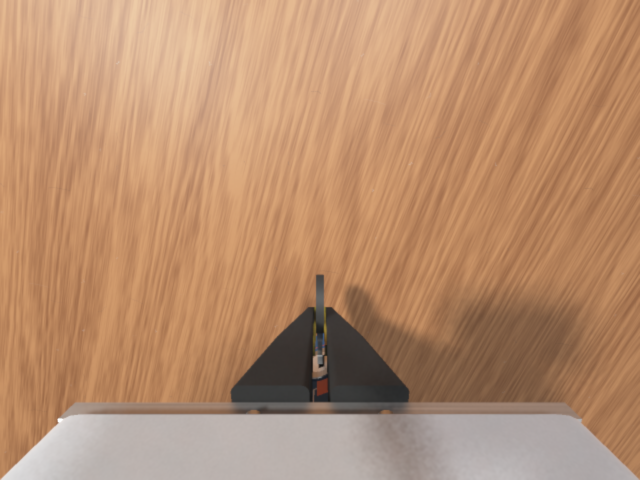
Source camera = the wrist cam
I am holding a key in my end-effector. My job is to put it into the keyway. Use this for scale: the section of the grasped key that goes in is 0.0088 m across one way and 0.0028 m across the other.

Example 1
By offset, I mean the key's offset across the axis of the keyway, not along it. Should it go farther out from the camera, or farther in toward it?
Farther out from the camera, 2.7 mm.

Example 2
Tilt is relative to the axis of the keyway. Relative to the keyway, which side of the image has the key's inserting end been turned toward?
Left

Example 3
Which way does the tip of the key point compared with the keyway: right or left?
Left

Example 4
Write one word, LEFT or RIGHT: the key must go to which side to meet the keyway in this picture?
RIGHT

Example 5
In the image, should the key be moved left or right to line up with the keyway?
Right

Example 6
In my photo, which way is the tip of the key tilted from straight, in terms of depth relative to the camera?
Away from the camera

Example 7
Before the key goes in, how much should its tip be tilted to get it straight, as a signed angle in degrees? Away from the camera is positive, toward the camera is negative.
-9°

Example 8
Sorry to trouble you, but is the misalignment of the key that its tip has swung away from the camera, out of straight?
Yes
